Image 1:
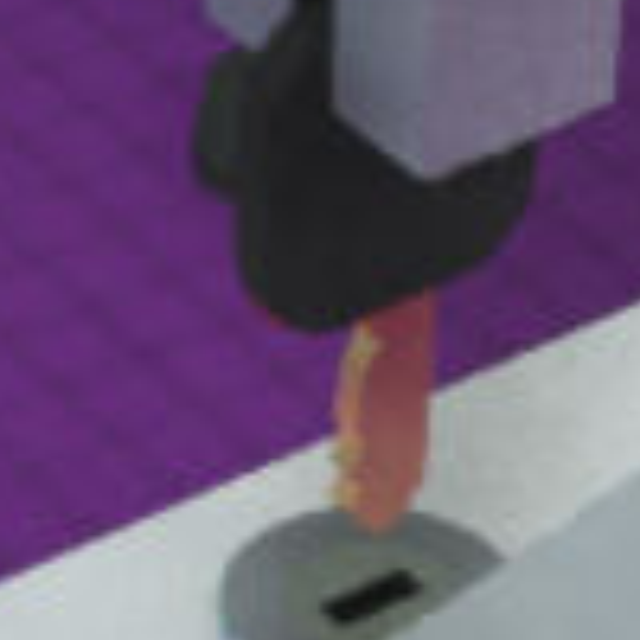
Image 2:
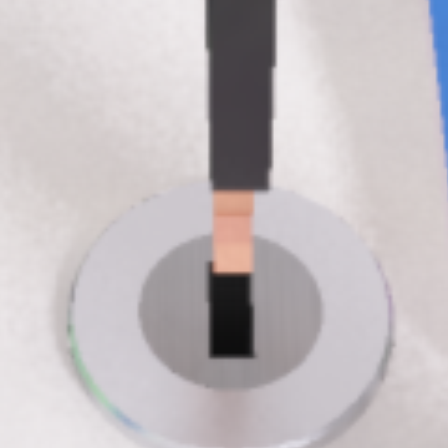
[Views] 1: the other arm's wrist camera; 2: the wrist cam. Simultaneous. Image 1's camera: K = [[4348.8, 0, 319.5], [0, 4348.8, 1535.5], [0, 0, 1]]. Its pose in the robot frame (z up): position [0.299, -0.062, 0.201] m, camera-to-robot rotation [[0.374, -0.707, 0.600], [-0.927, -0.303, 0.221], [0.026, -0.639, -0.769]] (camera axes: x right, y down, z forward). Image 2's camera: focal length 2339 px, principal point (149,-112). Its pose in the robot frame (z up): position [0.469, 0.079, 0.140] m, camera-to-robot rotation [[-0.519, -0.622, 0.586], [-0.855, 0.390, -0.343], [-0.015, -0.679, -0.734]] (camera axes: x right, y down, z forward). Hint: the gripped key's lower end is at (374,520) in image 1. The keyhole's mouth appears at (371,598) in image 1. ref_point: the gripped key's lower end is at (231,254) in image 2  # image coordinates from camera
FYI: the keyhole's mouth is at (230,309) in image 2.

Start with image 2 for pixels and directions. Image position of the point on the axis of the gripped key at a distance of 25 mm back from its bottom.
(235,28)
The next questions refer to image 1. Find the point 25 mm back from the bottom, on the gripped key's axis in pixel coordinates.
(386,225)
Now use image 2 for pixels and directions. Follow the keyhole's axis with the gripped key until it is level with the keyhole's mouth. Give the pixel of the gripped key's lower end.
(230,310)
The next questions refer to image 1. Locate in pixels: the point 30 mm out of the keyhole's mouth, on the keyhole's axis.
(386,253)
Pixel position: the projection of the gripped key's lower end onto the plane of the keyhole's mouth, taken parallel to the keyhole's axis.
(370,599)
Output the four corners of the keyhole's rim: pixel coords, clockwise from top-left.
(315,607), (401,568), (427,590), (341,629)
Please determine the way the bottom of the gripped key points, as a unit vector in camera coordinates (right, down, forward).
[-0.03, 0.64, 0.77]
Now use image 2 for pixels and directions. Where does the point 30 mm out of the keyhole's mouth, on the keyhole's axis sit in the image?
(235,49)
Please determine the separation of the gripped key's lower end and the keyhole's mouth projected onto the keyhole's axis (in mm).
7.2 mm
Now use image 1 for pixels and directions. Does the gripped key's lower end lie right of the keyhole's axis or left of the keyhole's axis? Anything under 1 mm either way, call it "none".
none
